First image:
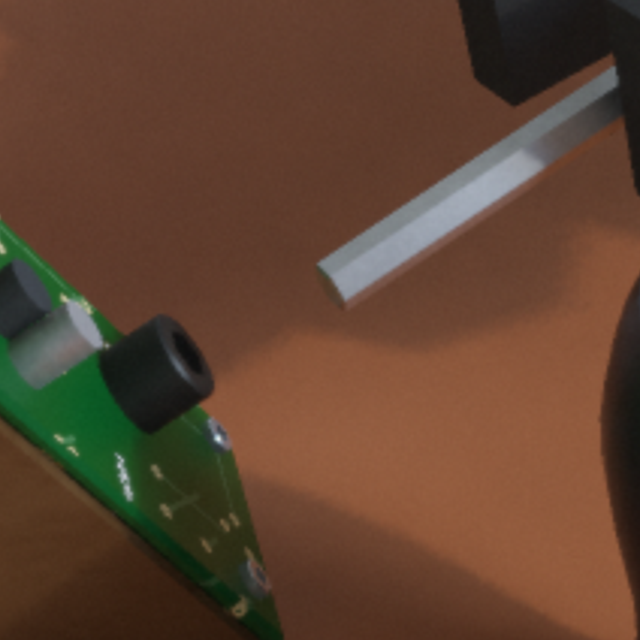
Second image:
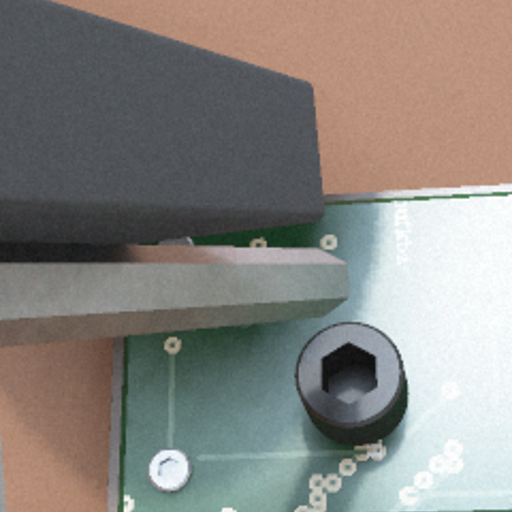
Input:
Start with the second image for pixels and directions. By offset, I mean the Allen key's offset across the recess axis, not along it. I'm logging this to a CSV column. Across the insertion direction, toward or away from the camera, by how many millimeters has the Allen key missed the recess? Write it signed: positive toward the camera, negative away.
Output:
-3.3
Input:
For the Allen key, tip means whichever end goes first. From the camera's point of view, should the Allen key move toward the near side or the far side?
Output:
Toward the near side.
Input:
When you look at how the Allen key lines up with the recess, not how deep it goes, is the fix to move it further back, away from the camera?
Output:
No
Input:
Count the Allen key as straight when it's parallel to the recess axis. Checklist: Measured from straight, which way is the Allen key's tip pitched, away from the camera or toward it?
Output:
The tip is pitched 14° away from the camera.
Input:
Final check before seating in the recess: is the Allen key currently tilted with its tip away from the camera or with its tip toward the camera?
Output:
It is tilted with its tip 14° away from the camera.
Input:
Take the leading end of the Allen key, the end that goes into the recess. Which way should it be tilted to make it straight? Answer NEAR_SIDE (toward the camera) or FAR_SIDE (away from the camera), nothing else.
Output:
NEAR_SIDE
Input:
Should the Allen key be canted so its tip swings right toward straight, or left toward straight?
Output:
Left
